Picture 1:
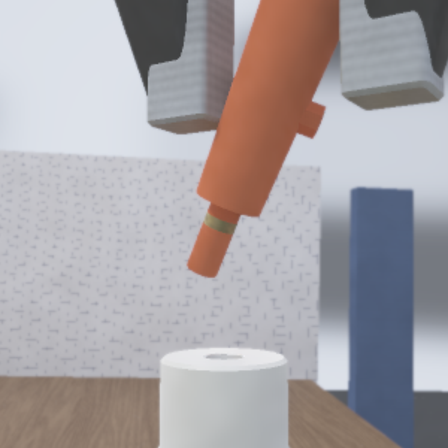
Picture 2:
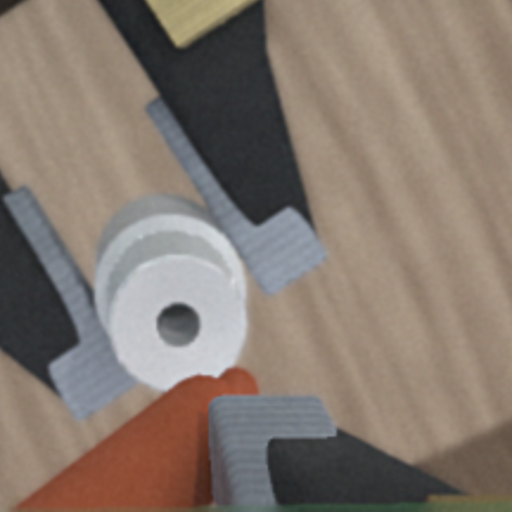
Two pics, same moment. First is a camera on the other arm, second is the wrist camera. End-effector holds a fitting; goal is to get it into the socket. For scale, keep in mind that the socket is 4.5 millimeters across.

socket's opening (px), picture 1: (223, 356)
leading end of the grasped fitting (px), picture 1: (201, 270)
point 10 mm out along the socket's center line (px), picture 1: (223, 266)
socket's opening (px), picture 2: (178, 325)
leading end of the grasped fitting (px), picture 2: (239, 387)
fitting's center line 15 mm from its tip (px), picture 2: (179, 451)
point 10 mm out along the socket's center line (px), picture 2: (186, 362)
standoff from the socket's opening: 9.4 mm
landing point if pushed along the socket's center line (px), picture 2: (226, 349)
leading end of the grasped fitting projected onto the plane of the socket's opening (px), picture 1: (201, 350)
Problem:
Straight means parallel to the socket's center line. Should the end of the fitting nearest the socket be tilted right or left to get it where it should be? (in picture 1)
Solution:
right
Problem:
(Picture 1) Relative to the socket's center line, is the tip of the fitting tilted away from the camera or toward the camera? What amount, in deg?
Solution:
17 deg away
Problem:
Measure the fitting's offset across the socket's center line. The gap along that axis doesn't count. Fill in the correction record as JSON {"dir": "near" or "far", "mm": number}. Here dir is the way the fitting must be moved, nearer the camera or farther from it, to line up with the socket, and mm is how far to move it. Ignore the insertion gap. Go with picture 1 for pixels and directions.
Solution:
{"dir": "near", "mm": 4.8}
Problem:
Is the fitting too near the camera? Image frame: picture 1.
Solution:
No
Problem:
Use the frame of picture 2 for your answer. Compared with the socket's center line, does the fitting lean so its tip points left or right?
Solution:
right
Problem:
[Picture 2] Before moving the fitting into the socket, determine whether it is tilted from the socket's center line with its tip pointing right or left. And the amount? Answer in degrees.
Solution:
25 deg right
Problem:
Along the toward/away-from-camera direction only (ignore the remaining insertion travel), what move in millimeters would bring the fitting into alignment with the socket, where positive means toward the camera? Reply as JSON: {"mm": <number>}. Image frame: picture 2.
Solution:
{"mm": 3.8}
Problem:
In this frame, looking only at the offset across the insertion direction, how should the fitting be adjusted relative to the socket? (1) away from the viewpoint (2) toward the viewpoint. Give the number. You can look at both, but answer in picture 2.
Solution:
2
